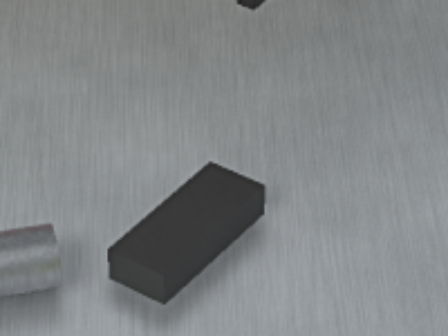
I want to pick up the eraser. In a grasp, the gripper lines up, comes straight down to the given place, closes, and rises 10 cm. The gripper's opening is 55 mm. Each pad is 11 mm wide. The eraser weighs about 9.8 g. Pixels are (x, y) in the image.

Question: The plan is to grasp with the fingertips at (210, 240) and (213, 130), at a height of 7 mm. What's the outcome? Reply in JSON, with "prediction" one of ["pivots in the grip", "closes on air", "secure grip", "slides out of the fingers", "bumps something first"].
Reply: {"prediction": "bumps something first"}
